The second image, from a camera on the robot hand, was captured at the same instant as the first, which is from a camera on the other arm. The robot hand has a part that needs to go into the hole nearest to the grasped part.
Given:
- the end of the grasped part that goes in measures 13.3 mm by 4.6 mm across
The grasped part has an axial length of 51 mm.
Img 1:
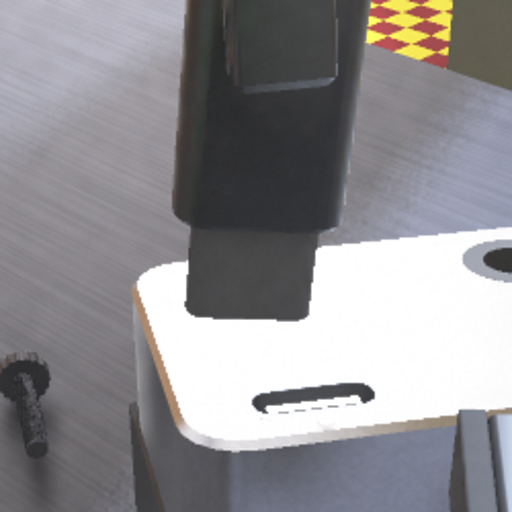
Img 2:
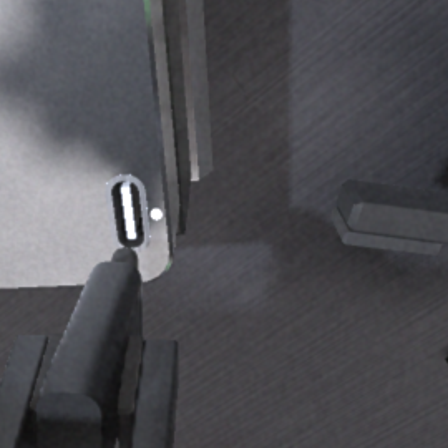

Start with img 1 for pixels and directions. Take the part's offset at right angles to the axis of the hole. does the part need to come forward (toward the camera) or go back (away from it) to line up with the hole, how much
back, 1.7 mm

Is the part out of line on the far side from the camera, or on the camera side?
On the camera side, 1.7 mm.

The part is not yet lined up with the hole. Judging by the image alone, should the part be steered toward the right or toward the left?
Toward the right

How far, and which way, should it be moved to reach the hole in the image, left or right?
7.3 mm right

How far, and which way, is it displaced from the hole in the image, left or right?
7.3 mm left

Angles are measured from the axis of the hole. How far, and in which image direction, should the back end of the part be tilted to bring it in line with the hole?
6° to the left

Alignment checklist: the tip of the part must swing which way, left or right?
right

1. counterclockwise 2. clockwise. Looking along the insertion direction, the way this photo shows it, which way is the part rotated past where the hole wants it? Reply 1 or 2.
2

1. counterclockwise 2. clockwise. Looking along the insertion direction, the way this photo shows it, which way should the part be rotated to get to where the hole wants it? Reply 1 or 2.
1

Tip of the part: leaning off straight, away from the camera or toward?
Toward

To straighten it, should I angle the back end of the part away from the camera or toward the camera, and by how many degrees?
Toward the camera, 3 degrees
